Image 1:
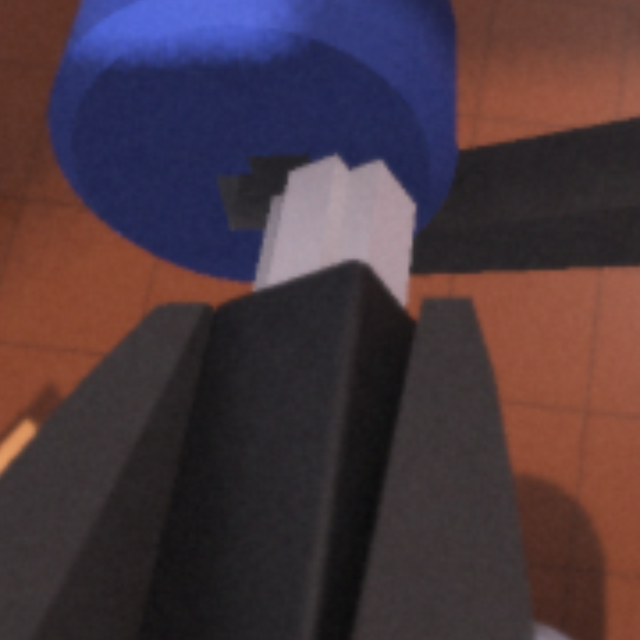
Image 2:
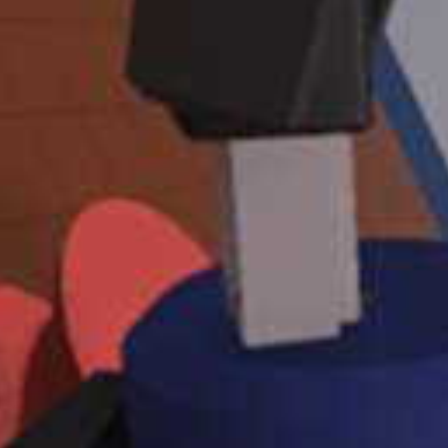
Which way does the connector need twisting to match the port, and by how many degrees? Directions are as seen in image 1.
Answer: Clockwise, 23°

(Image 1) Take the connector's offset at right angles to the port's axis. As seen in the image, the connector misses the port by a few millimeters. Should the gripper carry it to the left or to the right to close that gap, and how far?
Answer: To the left, 5.2 mm

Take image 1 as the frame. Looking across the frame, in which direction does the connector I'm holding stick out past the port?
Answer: To the right.

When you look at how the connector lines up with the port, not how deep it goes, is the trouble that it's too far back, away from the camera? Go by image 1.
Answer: No

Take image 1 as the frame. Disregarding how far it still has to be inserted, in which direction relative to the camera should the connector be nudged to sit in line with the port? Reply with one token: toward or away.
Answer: away

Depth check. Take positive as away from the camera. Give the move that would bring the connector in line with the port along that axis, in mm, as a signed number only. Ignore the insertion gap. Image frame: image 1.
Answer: +1.2

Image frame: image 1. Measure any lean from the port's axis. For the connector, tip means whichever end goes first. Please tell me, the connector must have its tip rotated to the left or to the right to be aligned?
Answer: To the left.

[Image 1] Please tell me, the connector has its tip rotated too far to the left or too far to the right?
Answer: Too far to the right.
